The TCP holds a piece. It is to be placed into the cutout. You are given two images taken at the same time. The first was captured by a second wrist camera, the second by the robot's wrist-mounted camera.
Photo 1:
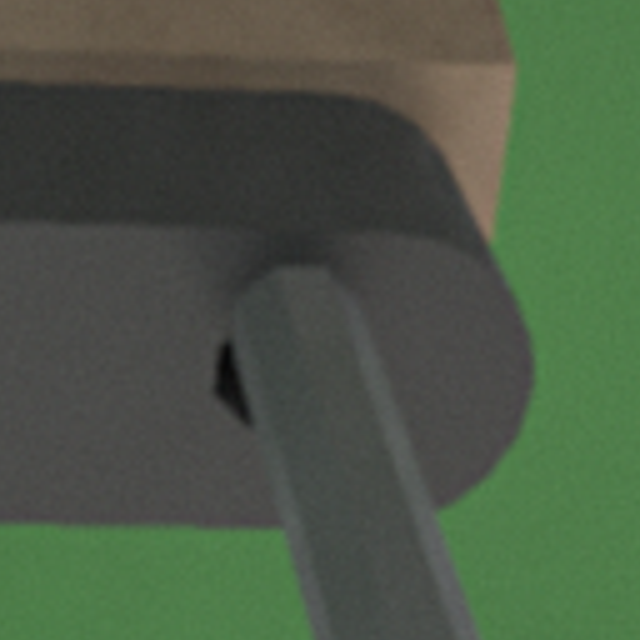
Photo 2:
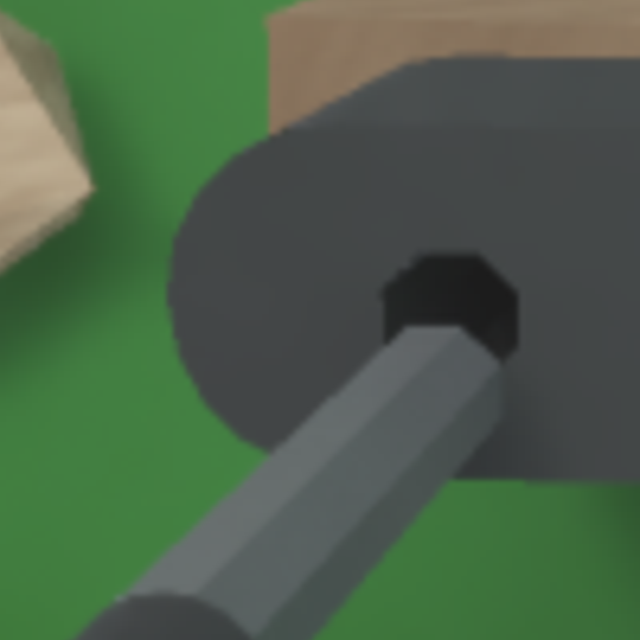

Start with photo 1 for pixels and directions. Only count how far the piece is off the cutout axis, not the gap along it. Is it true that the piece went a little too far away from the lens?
No
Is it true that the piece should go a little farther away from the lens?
Yes
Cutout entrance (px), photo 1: [277, 371]
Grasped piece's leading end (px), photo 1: [295, 323]
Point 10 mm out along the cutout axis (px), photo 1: [302, 448]
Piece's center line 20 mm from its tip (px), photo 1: [344, 477]
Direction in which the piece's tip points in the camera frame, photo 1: [-0.07, -0.49, 0.87]
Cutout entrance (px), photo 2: [450, 318]
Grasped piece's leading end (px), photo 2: [436, 390]
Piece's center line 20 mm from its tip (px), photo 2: [323, 508]
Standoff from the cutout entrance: 1 mm
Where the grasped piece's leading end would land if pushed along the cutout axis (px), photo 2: [442, 385]
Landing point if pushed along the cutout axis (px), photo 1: [292, 314]
